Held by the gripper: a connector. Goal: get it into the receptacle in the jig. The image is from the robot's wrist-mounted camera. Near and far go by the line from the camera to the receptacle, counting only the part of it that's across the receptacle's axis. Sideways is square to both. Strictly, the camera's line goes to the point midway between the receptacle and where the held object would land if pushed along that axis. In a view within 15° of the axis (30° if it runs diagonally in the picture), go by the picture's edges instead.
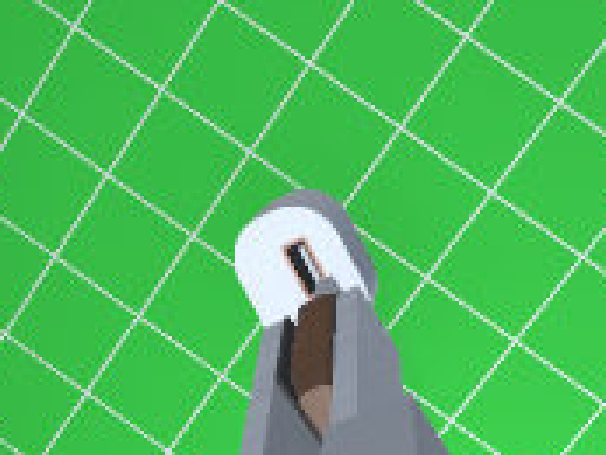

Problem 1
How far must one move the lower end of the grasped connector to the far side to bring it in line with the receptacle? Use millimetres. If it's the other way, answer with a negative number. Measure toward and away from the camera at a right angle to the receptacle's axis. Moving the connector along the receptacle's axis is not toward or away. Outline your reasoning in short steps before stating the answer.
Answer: Tip at [336, 298], receptacle at [306, 267]
Gap along the axis ≈ 3.7 mm
Pushed straight in, it lands at [338, 292]
Its miss has a component of 7.5 px to the far side
Scale that way ≈ 4.15 px/mm
Offset = 7.5 / 4.15 = 1.8 mm
Answer: -1.8

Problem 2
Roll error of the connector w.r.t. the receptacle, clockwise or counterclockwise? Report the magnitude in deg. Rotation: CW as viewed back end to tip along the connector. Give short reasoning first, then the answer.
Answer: Across its tip, its midline runs from [327, 302] to [345, 294]
Matched to the receptacle, that would run from [327, 302] to [345, 294]
So it's rolled about 0°
Answer: 0°

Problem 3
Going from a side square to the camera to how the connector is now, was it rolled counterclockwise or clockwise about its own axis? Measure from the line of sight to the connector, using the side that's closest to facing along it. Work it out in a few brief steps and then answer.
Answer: Across its tip, its midline runs from [327, 302] to [345, 294]
Square to the camera, that would run from [326, 298] to [346, 299]
So it's rolled about 31° counterclockwise
Answer: counterclockwise

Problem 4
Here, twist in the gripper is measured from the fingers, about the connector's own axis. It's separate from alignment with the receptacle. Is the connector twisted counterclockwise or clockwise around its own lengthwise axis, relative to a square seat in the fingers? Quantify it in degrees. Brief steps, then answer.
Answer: Across its tip, its midline runs from [327, 302] to [345, 294]
Square in the fingers, that would run from [327, 302] to [345, 294]
So it's rolled about 0°
Answer: 0°

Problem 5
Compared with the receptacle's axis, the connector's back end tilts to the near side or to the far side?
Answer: far side

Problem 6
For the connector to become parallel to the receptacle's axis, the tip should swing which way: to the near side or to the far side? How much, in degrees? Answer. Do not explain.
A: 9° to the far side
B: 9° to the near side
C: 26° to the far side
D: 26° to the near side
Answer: A
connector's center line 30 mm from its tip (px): [331, 387]
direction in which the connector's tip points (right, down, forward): [0.00, -0.36, 0.93]
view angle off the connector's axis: 33°
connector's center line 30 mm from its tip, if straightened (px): [312, 355]
